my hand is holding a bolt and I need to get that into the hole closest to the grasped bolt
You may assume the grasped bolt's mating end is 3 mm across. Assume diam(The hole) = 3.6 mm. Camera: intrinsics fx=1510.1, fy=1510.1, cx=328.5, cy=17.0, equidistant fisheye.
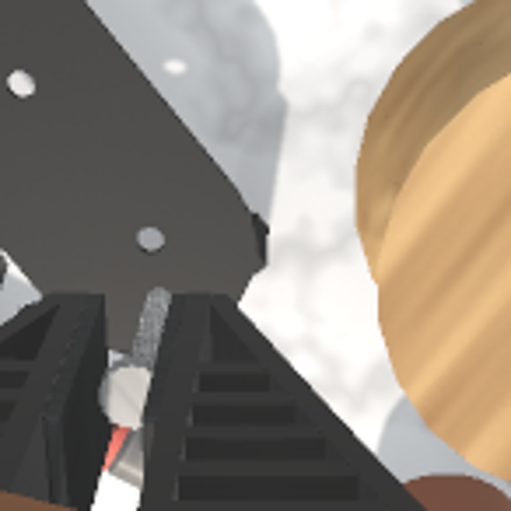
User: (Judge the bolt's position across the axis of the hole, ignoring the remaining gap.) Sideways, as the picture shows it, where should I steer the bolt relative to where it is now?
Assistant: Further left

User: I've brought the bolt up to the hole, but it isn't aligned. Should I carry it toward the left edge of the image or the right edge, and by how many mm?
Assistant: The left edge, 3 mm

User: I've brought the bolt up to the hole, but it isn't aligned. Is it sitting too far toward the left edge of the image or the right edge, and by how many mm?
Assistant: The right edge, 3 mm
